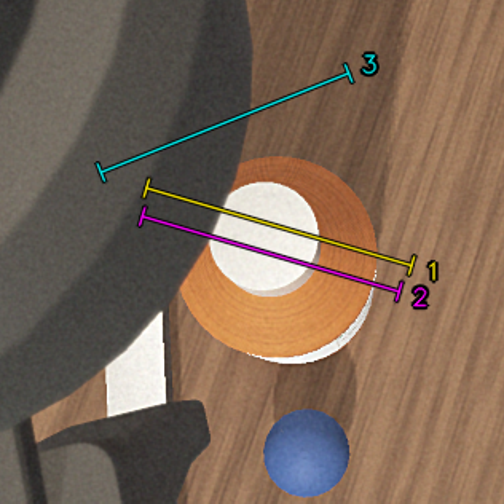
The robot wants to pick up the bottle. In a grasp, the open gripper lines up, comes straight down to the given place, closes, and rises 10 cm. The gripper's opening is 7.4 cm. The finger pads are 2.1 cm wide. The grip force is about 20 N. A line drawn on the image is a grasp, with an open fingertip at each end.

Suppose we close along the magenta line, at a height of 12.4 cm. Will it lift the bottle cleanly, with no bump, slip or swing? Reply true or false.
true
